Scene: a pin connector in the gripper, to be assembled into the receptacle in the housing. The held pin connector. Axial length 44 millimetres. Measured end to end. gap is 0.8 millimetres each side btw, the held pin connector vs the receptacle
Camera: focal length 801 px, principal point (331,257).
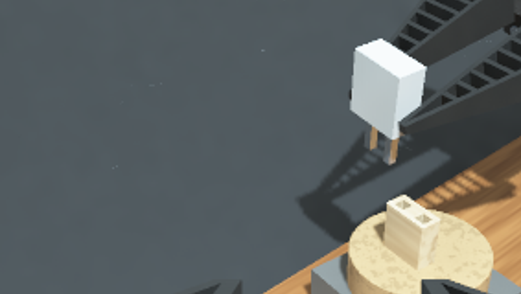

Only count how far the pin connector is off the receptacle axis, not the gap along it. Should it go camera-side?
Yes.

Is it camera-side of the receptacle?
No.

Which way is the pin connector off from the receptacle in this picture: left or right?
left

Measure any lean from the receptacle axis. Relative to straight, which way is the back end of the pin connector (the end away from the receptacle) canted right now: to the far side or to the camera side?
Camera side

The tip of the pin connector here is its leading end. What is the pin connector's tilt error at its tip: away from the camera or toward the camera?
The tip is off by 5° away from the camera.
